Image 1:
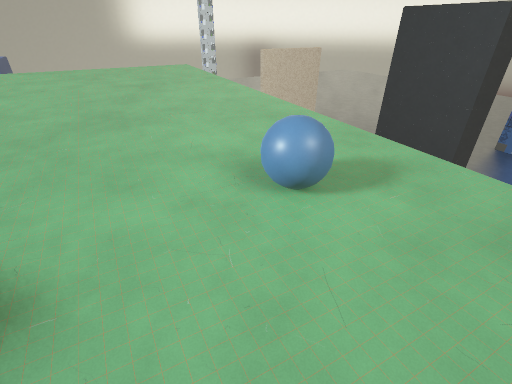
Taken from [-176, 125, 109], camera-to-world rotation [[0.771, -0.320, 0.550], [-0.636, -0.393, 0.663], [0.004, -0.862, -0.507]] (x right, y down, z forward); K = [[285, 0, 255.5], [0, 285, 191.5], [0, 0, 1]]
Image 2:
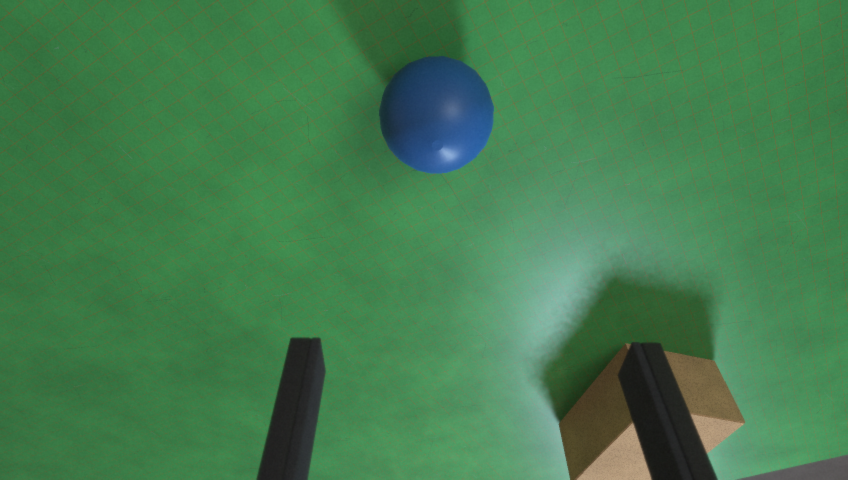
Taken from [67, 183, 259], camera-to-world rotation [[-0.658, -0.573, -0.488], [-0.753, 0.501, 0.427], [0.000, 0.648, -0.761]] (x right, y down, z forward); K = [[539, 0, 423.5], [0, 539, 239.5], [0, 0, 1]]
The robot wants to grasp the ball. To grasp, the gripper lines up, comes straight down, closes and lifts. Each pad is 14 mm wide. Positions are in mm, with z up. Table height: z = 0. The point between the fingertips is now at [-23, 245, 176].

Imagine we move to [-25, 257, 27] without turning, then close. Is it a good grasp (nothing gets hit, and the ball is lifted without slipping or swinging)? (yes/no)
yes

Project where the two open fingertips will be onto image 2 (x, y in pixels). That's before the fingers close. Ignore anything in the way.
[354, 109] and [513, 112]

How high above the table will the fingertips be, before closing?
27 mm

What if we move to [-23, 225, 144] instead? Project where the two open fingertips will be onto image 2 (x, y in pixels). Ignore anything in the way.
[389, 232] and [658, 236]

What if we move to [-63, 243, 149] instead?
[431, 341] and [663, 344]

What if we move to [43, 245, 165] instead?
[89, 158] and [455, 165]

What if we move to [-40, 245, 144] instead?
[378, 296] and [620, 300]
